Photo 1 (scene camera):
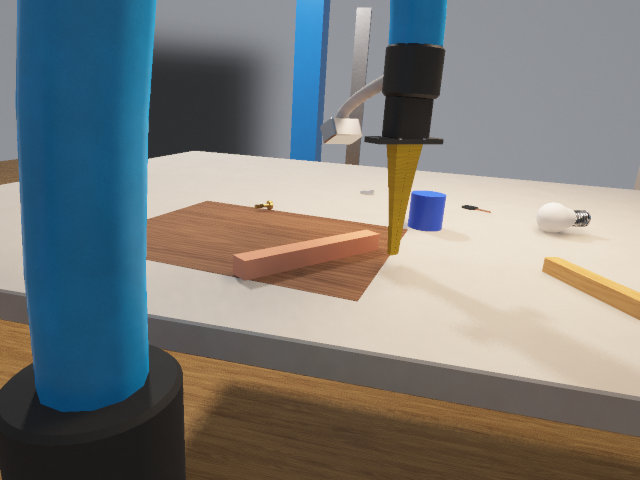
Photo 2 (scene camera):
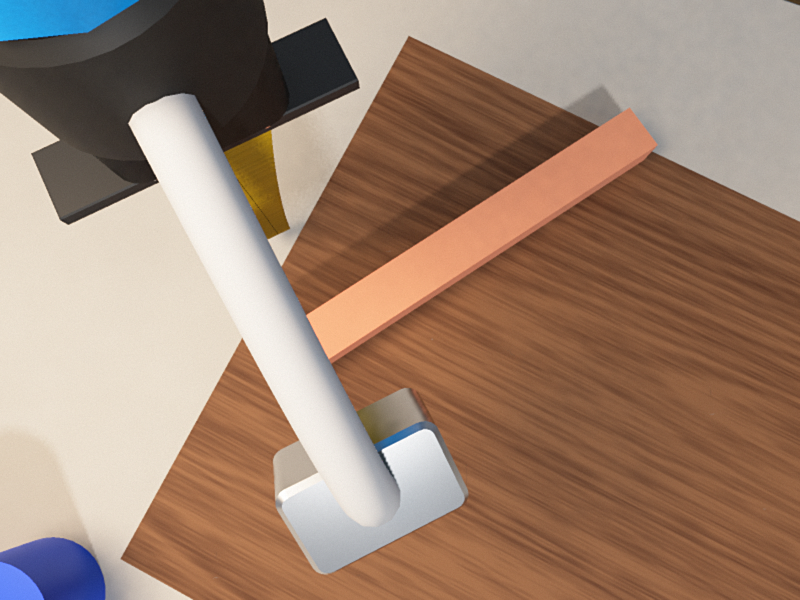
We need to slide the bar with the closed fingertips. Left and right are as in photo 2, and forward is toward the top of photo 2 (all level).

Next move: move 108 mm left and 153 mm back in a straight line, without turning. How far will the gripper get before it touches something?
About 160 mm
